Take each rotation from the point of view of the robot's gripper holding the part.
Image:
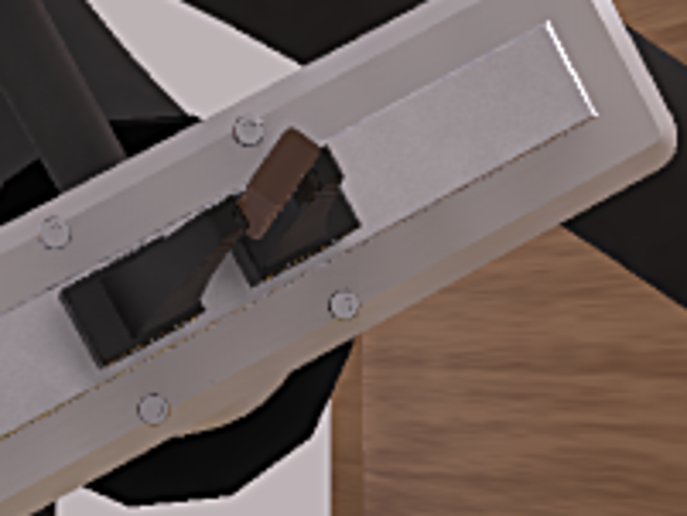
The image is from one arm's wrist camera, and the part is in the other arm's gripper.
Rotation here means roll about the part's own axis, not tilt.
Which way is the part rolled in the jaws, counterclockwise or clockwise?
clockwise
